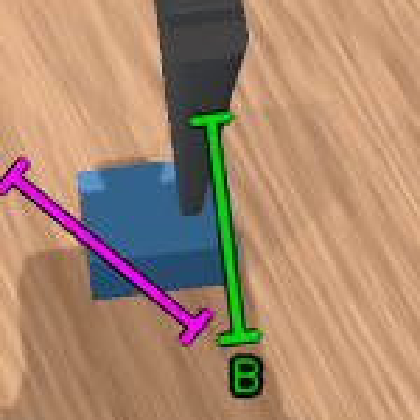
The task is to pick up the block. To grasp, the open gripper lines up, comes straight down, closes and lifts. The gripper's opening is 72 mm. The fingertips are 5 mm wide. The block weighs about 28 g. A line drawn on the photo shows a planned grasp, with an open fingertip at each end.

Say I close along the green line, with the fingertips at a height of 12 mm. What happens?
It's held firmly, and lifts cleanly.
